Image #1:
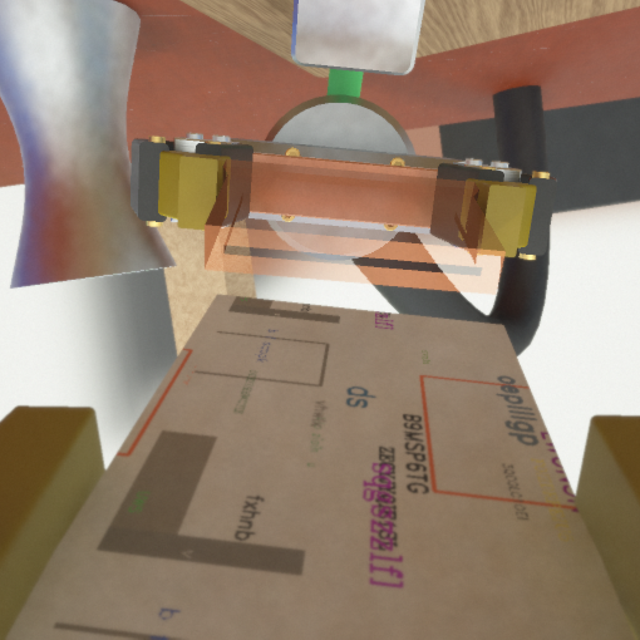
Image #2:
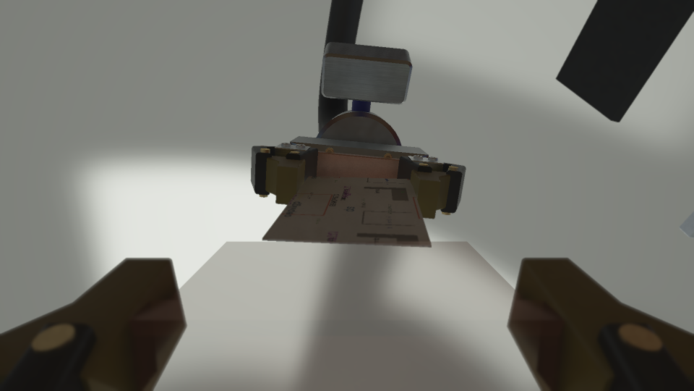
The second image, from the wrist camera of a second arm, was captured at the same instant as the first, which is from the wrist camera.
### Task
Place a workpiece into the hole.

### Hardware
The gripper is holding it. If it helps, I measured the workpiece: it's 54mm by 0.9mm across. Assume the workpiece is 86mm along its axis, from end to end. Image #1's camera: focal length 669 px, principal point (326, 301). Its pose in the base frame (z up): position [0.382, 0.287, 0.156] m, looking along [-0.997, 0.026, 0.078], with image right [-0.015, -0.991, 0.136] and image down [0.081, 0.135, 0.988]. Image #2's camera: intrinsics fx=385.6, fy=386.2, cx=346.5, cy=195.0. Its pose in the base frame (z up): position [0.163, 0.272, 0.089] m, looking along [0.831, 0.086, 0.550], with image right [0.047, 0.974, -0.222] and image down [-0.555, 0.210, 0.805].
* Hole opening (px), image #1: (353, 260)
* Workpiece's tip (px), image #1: (359, 311)
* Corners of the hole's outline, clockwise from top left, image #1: (225, 245), (481, 267), (479, 276), (225, 254)
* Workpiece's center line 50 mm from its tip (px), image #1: (345, 472)
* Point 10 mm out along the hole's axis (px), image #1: (355, 281)
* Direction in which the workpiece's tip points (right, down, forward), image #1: [0.08, -0.37, 0.93]
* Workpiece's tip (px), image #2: (345, 243)
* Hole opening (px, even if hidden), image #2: (347, 260)
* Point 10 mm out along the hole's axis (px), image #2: (347, 248)
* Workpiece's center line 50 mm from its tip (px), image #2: (355, 197)
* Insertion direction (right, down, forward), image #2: [0.00, 0.19, -0.98]
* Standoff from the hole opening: 20 mm
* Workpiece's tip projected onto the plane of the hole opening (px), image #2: (345, 265)
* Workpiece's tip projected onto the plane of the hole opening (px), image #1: (355, 267)
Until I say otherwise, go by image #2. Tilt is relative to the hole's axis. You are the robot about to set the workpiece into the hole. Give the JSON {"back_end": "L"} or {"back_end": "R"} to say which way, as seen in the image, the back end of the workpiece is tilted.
{"back_end": "R"}
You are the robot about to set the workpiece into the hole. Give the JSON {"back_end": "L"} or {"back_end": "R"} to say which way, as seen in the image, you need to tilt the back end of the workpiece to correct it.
{"back_end": "L"}
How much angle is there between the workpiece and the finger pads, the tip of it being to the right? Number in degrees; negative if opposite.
-2.9
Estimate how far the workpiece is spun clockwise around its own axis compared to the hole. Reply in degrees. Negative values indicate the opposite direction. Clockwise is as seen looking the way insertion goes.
-0.7
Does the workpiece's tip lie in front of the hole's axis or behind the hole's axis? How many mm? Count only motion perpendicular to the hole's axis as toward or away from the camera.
Behind, 2 mm
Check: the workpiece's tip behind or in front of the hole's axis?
Behind
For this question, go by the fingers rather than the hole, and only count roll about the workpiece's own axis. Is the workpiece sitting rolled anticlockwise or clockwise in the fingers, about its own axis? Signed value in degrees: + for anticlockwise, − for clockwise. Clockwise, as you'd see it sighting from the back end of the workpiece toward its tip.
-4.7
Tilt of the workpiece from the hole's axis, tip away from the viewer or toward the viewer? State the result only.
Away
